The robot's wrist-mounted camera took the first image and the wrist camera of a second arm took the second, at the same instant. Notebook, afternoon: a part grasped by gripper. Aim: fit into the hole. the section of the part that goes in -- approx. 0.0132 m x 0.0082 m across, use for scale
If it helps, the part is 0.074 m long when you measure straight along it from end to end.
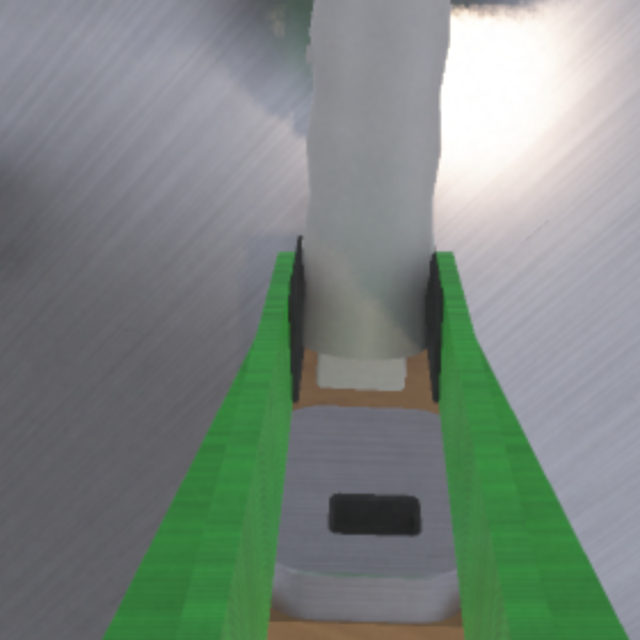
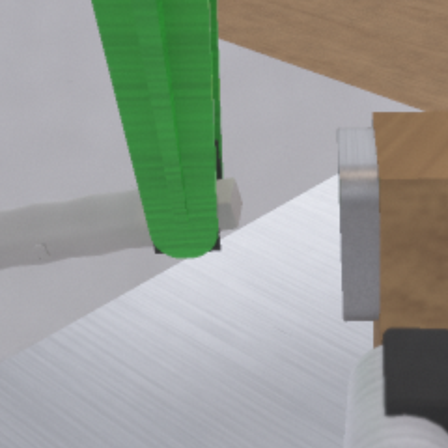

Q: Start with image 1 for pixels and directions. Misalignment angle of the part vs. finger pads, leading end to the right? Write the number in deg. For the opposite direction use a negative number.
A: -3
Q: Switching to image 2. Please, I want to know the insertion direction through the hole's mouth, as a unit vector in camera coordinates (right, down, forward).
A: [1.00, -0.03, 0.08]
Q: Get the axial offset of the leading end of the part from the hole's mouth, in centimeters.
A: 2.63
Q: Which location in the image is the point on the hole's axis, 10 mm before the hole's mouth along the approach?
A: x=300, y=194
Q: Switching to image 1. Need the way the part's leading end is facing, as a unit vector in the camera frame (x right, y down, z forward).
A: [-0.06, 0.95, 0.30]
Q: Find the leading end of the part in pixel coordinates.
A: x=360, y=379
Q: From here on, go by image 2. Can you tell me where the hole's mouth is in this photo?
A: x=339, y=193
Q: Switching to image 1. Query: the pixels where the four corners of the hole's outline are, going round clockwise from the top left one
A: x=333, y=495, x=415, y=498, x=418, y=533, x=332, y=530
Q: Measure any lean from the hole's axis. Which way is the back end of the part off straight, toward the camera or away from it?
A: Away from the camera, by 9°.
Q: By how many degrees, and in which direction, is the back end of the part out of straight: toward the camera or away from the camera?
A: 9°, away from the camera
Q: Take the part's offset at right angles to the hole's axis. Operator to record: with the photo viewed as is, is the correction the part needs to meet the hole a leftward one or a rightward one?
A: Rightward
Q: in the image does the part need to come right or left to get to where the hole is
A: right
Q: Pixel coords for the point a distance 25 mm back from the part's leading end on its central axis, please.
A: x=369, y=220
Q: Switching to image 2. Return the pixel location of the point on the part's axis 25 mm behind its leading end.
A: x=140, y=217
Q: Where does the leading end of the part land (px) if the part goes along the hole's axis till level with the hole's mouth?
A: x=339, y=200
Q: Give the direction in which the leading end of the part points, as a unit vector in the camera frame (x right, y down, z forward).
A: [0.99, -0.15, -0.03]
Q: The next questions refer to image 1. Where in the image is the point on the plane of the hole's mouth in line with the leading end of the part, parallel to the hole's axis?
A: x=353, y=513
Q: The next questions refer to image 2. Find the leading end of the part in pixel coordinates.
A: x=236, y=202
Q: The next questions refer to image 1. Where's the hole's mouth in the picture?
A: x=374, y=514
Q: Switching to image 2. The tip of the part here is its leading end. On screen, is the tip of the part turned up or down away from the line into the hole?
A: up
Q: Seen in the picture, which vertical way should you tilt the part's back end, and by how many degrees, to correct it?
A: Up, 8°
